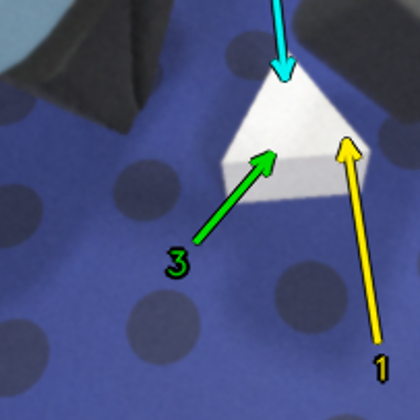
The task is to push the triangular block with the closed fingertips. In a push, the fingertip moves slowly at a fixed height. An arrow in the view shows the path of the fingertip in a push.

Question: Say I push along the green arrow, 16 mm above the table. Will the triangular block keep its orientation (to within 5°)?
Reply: No
